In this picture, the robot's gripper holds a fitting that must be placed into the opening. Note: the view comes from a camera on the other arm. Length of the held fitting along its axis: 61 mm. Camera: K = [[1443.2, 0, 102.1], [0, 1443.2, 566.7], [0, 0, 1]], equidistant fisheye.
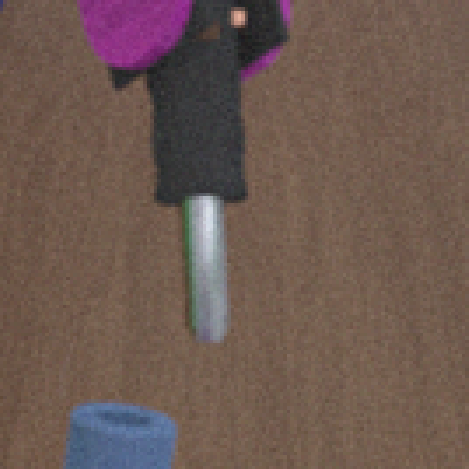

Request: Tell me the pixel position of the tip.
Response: (208, 342)
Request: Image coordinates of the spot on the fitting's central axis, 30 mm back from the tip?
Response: (194, 64)
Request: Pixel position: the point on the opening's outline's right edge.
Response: (153, 420)
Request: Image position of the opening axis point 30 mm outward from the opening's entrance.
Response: (173, 90)
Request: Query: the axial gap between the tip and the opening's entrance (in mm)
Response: 3.8 mm
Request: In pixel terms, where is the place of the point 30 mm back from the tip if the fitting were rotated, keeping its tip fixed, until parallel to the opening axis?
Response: (253, 60)
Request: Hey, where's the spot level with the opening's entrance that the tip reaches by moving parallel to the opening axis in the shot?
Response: (203, 376)
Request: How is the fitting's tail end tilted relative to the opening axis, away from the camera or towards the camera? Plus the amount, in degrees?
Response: Away, 14°
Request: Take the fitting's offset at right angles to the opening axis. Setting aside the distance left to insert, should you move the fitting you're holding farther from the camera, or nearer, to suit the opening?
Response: Nearer
